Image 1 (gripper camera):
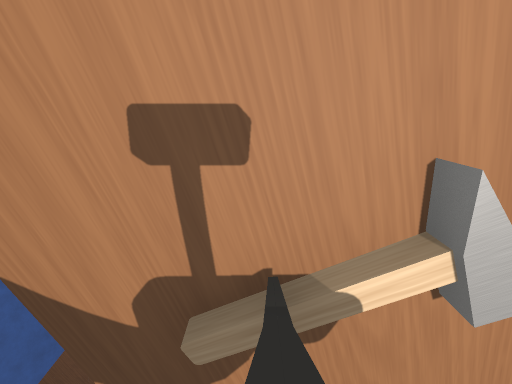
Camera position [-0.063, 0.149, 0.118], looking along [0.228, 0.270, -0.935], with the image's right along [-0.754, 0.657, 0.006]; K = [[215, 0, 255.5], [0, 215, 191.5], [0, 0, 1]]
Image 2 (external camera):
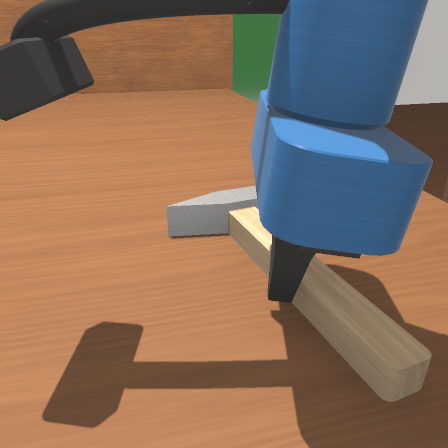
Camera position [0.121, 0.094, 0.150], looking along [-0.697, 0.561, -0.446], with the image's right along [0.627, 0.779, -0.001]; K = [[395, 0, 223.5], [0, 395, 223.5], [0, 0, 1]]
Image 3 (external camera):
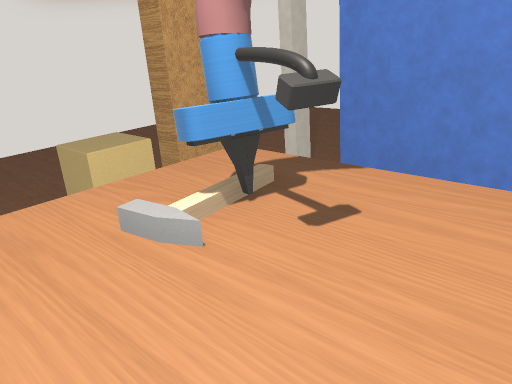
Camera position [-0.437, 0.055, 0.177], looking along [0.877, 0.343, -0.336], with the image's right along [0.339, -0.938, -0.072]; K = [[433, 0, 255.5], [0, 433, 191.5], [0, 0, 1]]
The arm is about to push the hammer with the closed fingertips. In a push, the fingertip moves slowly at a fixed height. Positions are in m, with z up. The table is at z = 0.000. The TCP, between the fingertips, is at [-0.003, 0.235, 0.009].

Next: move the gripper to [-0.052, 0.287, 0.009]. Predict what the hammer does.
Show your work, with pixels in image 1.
The push goes from [272, 282] to [379, 290].
In image 1, it goes mostly right.
The center of mass is at [450, 260]. Projected to the push's height, it's at [444, 256].
The push's line passes below the center of mass.
Pushing right, below the center of mass, turns it counterclockwise.
Answer: It slides, and turns counterclockwise by about 30° (seen from above).
